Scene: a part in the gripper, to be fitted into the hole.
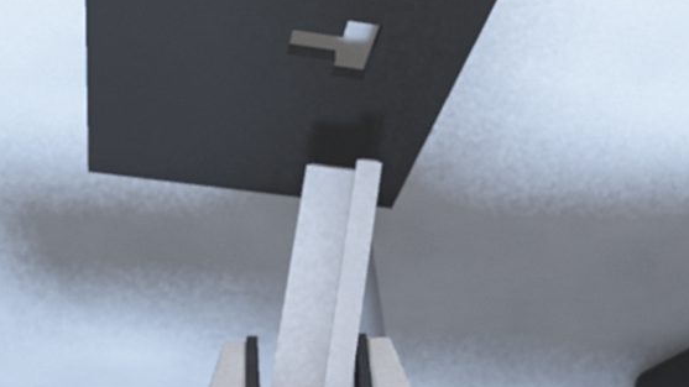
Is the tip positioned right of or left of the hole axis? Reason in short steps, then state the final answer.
Tip at [343, 171], hole at [331, 48]
Gap along the axis ≈ 15.3 mm
Pushed straight in, it lands at [344, 94]
Its miss has a component of 13.8 px right
Scale that way ≈ 6.14 px/mm
Offset = 13.8 / 6.14 = 2.2 mm
Answer: right
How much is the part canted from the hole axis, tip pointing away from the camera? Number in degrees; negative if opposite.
-5
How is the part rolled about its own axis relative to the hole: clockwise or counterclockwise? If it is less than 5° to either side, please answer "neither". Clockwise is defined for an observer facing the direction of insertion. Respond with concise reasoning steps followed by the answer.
Across its tip, its midline runs from [312, 167] to [374, 175]
Matched to the hole, that would run from [313, 165] to [373, 178]
So it's rolled about 10° counterclockwise
Answer: counterclockwise
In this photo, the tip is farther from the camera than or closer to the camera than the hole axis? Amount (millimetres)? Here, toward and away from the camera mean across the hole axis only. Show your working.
Tip at [343, 171], hole at [331, 48]
Gap along the axis ≈ 15.3 mm
Pushed straight in, it lands at [344, 94]
Its miss has a component of 46.4 px farther from the camera
Scale that way ≈ 3.93 px/mm
Offset = 46.4 / 3.93 = 11.8 mm
Answer: farther, 11.8 mm
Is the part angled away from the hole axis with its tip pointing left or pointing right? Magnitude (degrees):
right, 7°
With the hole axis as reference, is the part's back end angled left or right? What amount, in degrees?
left, 7°
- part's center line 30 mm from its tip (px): [317, 346]
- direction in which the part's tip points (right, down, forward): [0.15, -0.93, 0.35]
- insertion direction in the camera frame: [0.03, -0.90, 0.44]
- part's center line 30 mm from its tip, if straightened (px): [341, 341]
